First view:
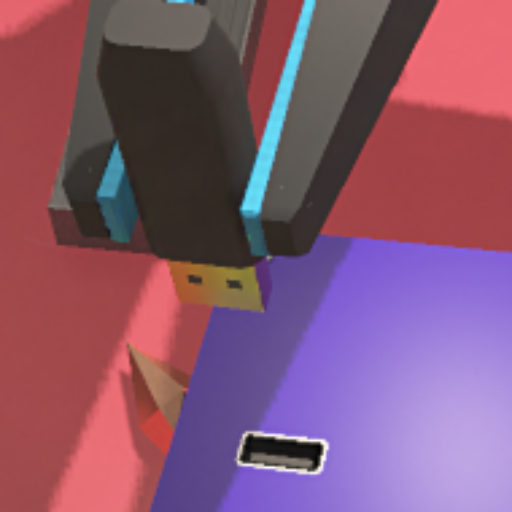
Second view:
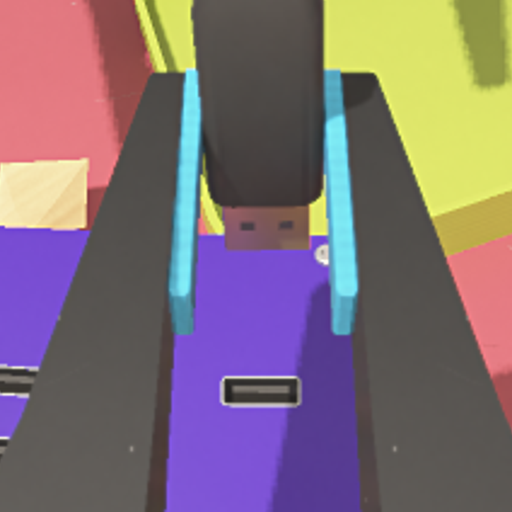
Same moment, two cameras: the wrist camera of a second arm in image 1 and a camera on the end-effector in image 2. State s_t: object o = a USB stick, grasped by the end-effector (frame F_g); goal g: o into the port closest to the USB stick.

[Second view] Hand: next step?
Swing the USB stick's rear end 2° to the right, pivoting on its leading end. Shift the USB stick 1 mm to the left and 1 mm toward the viewer. Then slide it straight in.
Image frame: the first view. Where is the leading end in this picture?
[225, 294]
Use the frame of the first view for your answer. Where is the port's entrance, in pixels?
[281, 452]
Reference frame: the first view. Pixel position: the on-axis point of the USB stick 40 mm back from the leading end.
[172, 82]
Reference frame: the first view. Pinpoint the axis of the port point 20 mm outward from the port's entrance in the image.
[259, 380]
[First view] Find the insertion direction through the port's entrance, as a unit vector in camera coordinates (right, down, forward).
[0.10, 0.51, 0.85]
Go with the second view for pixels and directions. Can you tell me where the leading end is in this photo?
[268, 239]
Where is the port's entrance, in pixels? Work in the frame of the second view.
[261, 391]
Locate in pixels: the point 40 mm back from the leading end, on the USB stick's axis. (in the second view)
[258, 22]
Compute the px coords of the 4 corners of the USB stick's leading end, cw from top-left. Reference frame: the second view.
[226, 227], [309, 225], [310, 250], [225, 252]
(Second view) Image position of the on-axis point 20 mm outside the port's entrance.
[262, 327]
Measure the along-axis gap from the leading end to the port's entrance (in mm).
41 mm
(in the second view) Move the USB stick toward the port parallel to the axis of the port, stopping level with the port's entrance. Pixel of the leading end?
[264, 387]
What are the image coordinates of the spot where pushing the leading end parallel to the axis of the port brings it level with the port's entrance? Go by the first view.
[276, 456]
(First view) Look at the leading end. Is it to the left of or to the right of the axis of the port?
Left
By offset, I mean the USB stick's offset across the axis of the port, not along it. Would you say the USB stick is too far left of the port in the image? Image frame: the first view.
Yes
